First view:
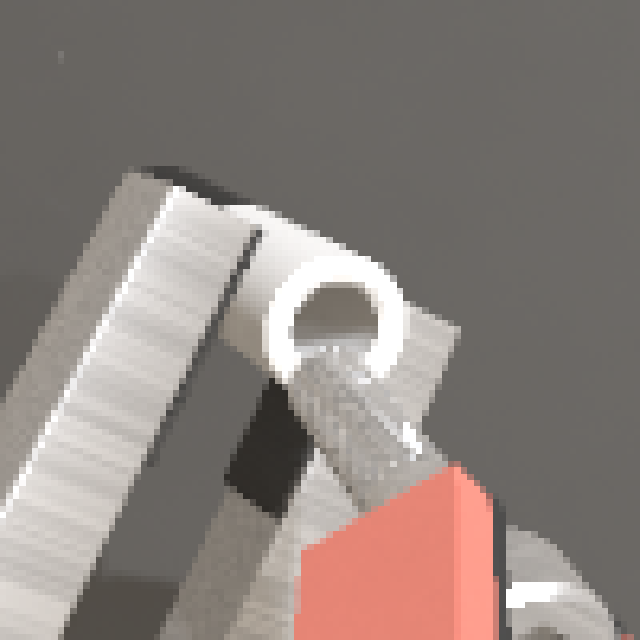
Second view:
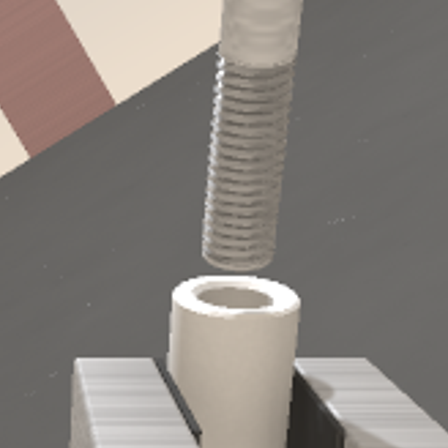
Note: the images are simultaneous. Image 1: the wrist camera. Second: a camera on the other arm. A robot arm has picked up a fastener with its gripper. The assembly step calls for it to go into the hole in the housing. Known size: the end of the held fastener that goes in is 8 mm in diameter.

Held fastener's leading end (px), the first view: [329, 385]
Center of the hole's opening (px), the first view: [338, 330]
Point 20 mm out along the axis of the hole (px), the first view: [431, 388]
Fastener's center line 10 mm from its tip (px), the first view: [362, 431]
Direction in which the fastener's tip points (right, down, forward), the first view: [-0.27, -0.36, 0.89]
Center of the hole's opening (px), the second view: [236, 294]
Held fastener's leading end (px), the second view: [237, 256]
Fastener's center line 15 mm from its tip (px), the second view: [249, 127]
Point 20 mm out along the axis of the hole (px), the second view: [251, 120]
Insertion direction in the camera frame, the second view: [0.01, 0.92, 0.39]
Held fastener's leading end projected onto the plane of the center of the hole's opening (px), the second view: [232, 307]
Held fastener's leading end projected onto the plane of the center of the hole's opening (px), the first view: [305, 368]
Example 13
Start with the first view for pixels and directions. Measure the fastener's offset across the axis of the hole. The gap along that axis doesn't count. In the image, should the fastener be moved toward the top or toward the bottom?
Top
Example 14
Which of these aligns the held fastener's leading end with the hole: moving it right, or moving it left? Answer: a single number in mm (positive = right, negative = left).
+3.3
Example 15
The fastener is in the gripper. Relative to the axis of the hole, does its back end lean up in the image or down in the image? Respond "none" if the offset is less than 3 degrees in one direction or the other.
Down
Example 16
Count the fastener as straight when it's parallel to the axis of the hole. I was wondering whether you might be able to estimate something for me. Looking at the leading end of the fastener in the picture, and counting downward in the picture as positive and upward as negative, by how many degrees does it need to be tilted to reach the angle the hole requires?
+7°
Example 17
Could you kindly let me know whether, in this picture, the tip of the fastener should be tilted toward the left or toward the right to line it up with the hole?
The tip should be tilted toward the left.
